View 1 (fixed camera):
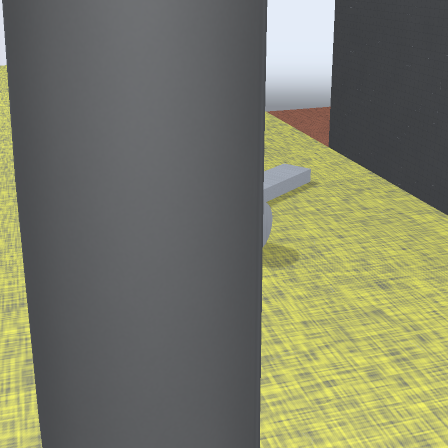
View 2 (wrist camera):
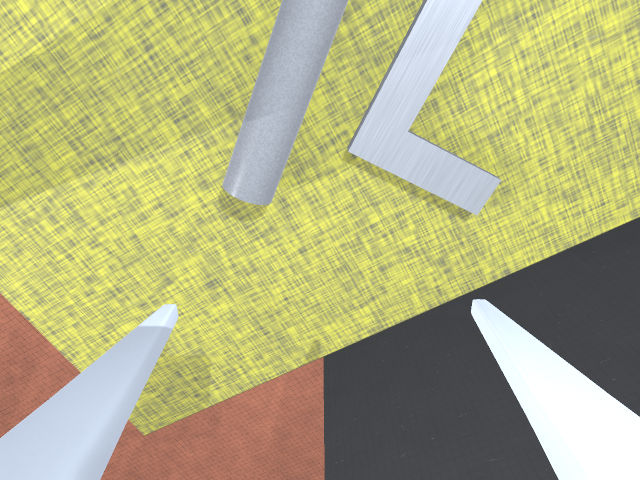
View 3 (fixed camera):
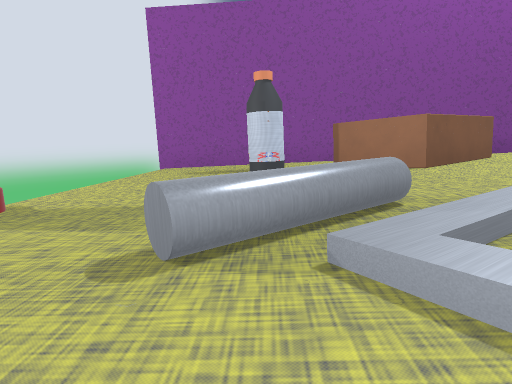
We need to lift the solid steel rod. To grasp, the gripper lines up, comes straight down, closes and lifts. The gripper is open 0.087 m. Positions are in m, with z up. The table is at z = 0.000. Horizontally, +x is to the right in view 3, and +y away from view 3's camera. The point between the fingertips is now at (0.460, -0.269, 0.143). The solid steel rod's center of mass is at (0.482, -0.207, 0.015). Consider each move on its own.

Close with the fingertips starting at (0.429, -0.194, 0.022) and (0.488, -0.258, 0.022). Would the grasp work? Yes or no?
No

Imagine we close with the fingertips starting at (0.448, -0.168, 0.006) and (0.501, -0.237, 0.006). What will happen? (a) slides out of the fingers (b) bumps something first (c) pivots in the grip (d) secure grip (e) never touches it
d

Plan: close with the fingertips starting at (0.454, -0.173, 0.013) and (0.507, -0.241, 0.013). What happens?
It's held firmly, and lifts cleanly.

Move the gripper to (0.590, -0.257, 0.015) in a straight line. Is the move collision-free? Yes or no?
Yes
